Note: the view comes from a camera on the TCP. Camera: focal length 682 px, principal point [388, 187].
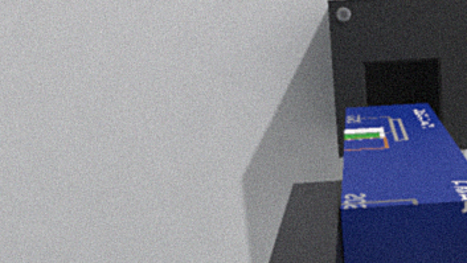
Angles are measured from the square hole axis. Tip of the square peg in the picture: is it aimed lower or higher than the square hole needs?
higher
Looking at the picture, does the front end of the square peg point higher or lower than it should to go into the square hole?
higher
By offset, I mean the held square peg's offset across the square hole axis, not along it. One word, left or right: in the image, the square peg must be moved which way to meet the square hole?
right
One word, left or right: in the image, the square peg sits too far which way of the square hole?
left
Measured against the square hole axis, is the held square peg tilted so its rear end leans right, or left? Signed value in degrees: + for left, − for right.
1
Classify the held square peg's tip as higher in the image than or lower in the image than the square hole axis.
lower
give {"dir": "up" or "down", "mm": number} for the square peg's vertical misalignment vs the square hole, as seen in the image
{"dir": "down", "mm": 11.6}
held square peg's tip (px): [388, 145]
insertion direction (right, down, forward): [-0.07, -0.23, 0.97]
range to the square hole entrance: 26.2 cm
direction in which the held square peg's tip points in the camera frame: [-0.05, -0.27, 0.96]
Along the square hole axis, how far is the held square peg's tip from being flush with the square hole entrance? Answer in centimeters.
Unclear when looking along the axis: about 2.80 to 5.50 cm. A look from the side would settle it.
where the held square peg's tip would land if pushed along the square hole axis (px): [382, 129]
